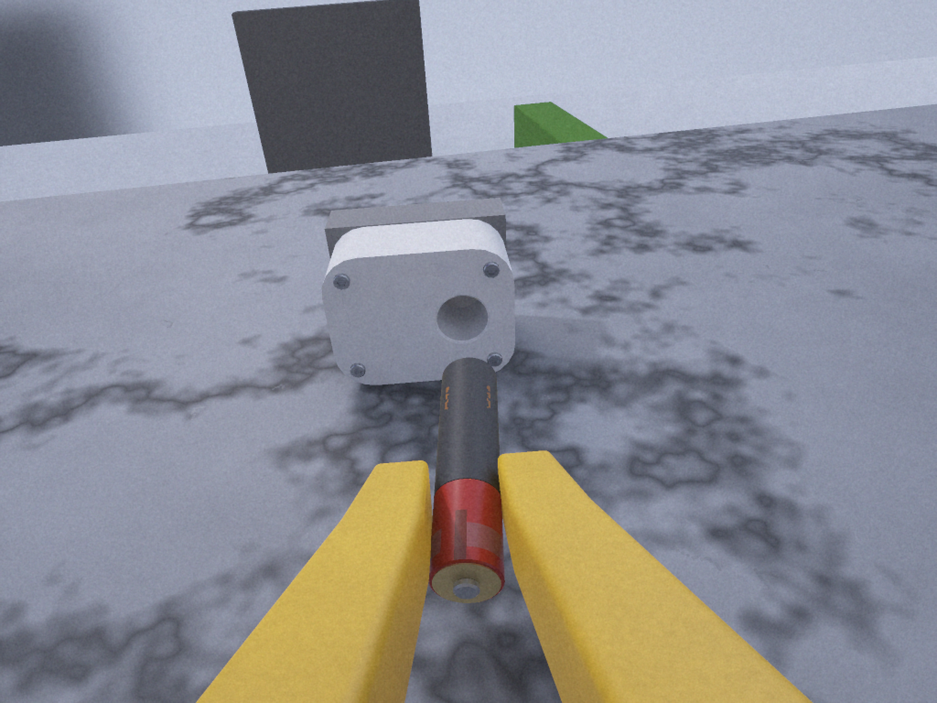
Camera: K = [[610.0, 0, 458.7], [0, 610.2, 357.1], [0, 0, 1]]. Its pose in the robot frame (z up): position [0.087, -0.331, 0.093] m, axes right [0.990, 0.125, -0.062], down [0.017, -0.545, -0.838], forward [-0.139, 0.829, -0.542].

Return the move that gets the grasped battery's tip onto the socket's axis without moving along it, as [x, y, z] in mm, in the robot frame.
[0.2, 0.0, -7.6]

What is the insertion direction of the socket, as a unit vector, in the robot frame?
[-0.17, 0.98, 0.00]

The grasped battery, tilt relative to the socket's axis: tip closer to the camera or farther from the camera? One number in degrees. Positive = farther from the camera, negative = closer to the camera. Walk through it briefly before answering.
If it were straight, the grasped battery would be seen about 35° from end-on
It's seen about 40° from end-on
Its rear end leans 40 - 35 = 5° farther from the camera, so its tip points closer to the camera
=> -5

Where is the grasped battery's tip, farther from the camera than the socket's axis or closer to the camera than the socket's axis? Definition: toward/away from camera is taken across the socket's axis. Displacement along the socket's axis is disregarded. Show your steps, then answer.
Tip at (469, 377), socket at (462, 319)
Gap along the axis ≈ 36.5 mm
Pushed straight in, it lands at (459, 292)
Its miss has a component of 27.3 px closer to the camera
Scale that way ≈ 3.59 px/mm
Offset = 27.3 / 3.59 = 7.6 mm
=> closer

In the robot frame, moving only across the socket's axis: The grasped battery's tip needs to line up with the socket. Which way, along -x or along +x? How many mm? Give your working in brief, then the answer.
Move right ≈ -0.1 mm, along [0.98, 0.17, 0.04]
Move farther from the camera ≈ 7.6 mm, along [0.04, 0.01, -1.00]
x: -0.1 × 0.98 + 7.6 × 0.04 = 0.2 mm
=> +x, 0.2 mm

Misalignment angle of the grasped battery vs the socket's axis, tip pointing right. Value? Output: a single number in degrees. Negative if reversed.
5

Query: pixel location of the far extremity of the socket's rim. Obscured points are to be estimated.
(464, 341)

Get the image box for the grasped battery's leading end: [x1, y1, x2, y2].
[443, 357, 495, 397]

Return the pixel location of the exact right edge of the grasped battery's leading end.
(495, 376)

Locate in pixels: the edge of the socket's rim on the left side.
(437, 322)

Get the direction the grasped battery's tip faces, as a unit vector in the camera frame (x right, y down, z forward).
[0.02, -0.61, 0.79]

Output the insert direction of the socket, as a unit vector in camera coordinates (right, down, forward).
[-0.05, -0.54, 0.84]

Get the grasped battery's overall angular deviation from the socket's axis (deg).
7°
